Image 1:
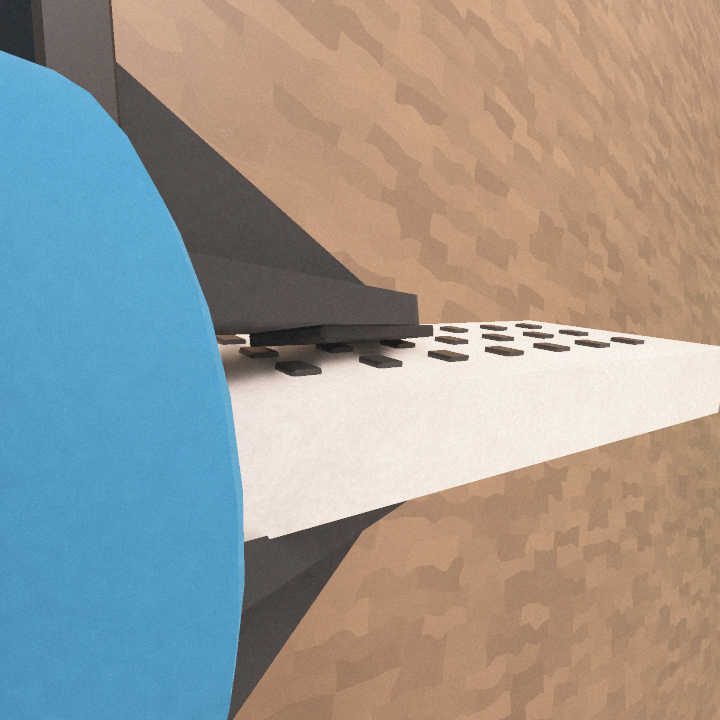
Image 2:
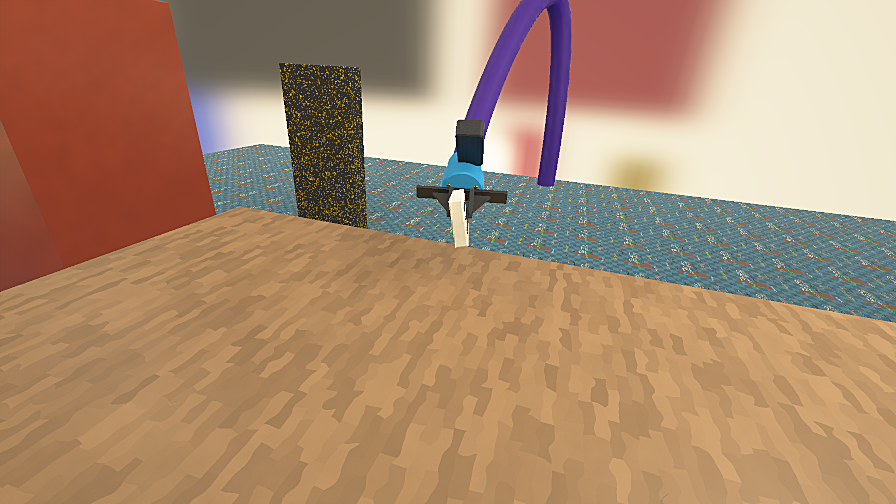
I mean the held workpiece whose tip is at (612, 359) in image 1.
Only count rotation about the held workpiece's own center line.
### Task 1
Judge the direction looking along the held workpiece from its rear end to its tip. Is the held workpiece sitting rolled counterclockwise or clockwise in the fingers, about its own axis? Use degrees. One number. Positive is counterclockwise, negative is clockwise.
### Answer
-11.9
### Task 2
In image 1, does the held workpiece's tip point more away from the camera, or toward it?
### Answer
Away
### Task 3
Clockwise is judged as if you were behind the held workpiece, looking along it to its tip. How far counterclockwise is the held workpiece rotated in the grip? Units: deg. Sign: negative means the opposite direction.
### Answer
-11.9
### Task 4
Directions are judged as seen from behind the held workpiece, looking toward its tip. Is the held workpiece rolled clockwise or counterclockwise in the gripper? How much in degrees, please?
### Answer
Clockwise, 11.9°
